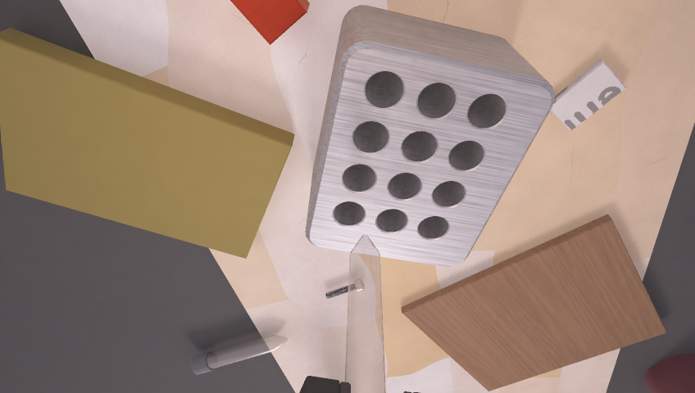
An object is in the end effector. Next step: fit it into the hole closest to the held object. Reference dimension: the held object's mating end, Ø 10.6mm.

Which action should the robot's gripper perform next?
Shift the object 5.8 mm to the left and 1.1 mm toward the viewer. Then guide it straight in.
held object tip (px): (364, 237)
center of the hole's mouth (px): (349, 214)
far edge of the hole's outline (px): (349, 226)
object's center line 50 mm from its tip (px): (364, 363)
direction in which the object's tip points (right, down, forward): [0.03, -0.60, 0.80]
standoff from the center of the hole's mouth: 12.0 mm
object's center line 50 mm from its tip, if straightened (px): (371, 364)
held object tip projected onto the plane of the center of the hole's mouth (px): (363, 216)
